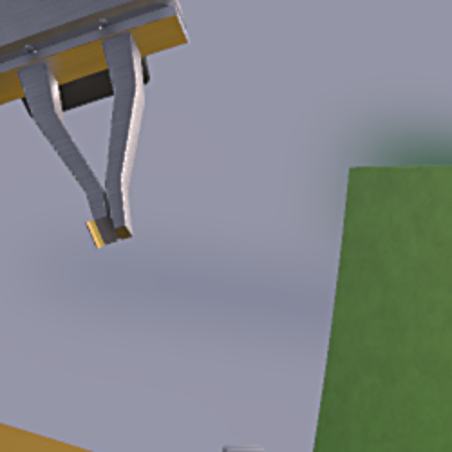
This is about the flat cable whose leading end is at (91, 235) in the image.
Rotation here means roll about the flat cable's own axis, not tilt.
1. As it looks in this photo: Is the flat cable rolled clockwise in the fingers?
no

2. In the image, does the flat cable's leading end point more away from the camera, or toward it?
toward
